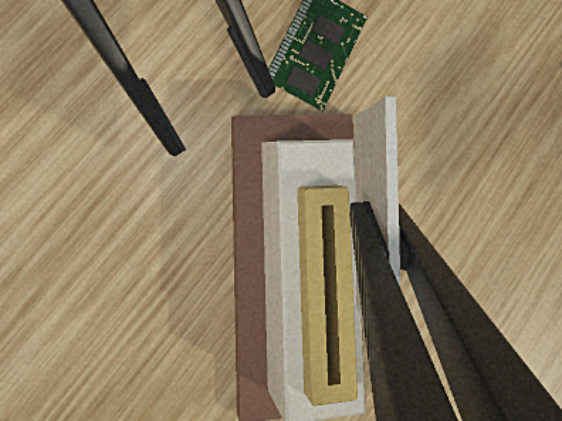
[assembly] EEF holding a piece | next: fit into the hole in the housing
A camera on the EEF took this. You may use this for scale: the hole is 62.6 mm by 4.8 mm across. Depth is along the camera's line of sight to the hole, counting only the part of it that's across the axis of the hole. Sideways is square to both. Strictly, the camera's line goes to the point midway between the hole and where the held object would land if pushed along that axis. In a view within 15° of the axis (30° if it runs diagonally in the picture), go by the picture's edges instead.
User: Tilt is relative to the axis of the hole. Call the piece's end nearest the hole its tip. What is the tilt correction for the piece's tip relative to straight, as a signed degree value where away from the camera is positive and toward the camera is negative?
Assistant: -13°
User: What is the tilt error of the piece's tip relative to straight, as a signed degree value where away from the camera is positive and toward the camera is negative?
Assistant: +13°
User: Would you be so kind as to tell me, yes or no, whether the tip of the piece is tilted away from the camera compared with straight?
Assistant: Yes
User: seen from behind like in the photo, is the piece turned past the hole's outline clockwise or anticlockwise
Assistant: clockwise
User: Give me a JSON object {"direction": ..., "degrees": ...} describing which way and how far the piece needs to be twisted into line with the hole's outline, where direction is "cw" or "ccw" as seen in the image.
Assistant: {"direction": "ccw", "degrees": 3}
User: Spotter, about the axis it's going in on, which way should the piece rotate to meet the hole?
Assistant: Counterclockwise
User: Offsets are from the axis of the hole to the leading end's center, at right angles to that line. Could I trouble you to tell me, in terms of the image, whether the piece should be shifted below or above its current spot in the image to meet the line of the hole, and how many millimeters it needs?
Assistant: Below, 29 mm
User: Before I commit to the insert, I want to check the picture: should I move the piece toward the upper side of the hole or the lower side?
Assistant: Move it toward the lower side in the picture.
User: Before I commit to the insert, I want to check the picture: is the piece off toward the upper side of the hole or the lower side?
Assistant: It's off toward the upper side in the picture.
